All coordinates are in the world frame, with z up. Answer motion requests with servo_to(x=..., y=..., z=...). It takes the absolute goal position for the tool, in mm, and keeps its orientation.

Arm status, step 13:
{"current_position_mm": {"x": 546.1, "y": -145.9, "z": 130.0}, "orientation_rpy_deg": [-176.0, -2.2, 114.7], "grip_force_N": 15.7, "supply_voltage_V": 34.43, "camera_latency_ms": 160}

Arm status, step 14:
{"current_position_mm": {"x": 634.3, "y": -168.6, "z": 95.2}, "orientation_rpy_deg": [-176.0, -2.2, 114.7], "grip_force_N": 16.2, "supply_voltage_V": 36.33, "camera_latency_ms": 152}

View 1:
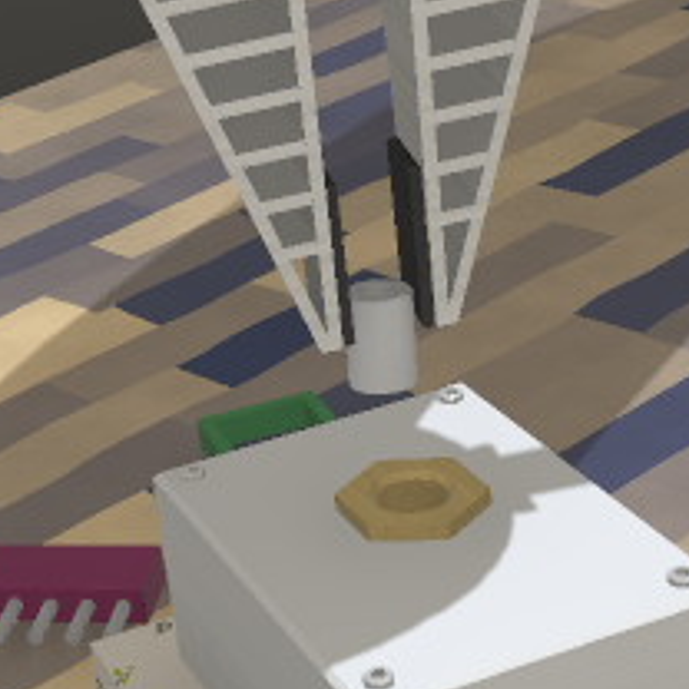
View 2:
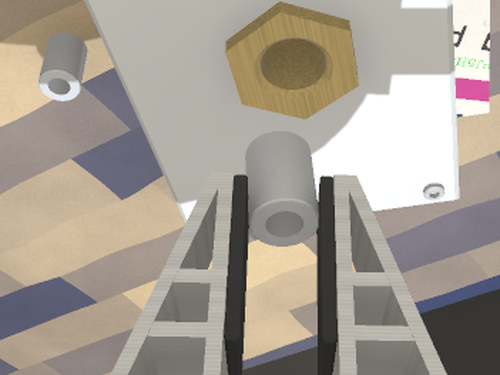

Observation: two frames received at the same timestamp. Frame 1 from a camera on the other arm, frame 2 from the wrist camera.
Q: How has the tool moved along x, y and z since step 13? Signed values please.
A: {"x": 88.2, "y": -22.7, "z": -34.8}
